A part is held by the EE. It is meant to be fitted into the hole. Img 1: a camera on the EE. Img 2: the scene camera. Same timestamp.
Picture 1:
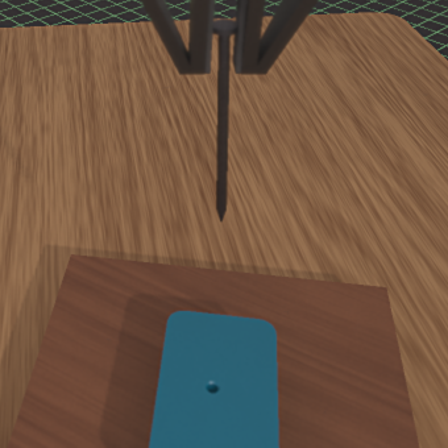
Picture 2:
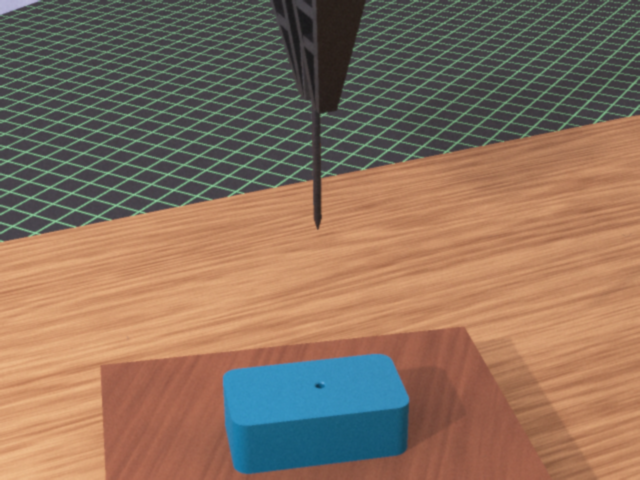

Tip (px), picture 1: x=221, y=221
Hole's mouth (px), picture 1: x=212, y=387
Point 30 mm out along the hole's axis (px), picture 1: x=220, y=275
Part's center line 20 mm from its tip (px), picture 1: x=222, y=126
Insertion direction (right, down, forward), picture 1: [0.00, 0.90, 0.44]
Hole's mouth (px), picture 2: x=320, y=385
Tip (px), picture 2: x=317, y=229
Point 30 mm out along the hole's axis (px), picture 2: x=319, y=279
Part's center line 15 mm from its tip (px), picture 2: x=316, y=169
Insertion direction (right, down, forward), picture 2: [0.00, 0.89, 0.46]
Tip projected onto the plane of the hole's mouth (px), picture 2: x=318, y=384
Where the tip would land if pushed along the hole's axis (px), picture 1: x=210, y=388

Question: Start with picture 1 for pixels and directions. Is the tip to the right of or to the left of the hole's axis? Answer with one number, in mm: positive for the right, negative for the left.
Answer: -0.4

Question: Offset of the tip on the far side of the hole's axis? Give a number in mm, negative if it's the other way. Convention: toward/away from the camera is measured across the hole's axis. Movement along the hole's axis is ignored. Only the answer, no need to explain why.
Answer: -0.3

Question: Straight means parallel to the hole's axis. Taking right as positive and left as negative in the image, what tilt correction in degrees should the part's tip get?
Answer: -2.2°

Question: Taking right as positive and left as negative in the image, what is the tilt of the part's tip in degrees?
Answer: 2.2°

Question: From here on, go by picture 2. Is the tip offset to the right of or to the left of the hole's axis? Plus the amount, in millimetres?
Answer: 0.4 mm left
